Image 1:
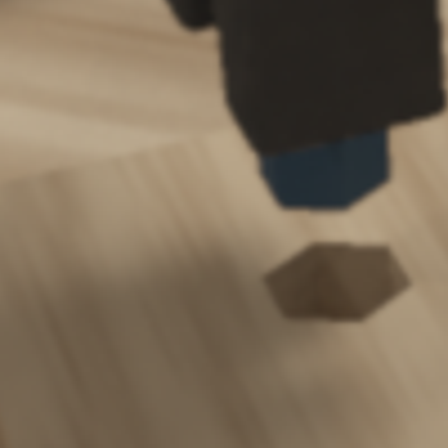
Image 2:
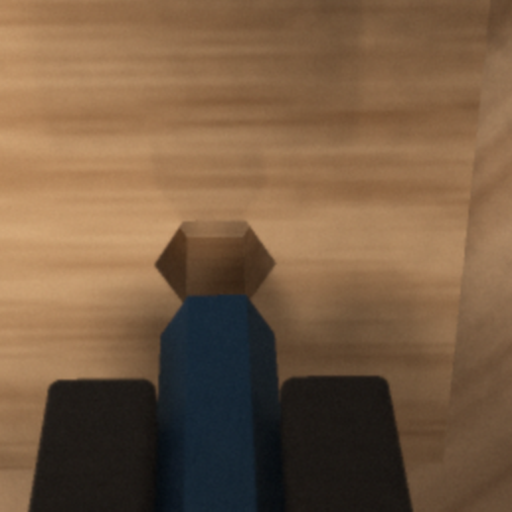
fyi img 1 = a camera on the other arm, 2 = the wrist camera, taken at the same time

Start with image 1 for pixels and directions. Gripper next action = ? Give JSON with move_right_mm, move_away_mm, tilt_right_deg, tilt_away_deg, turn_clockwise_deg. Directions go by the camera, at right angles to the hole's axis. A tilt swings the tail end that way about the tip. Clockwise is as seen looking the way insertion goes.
{"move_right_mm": 0.1, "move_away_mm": 0.2, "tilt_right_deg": 0, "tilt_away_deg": 0, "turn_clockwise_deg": 0}
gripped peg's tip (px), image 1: (325, 183)
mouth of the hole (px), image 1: (337, 281)
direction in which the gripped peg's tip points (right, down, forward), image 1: [-0.01, 0.84, 0.54]
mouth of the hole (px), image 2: (215, 264)
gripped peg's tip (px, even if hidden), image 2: (217, 329)
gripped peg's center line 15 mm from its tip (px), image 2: (219, 454)
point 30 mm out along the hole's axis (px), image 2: (218, 509)
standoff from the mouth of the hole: 9.4 mm
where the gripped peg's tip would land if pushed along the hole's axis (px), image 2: (216, 265)
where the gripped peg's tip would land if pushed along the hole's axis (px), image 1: (335, 282)
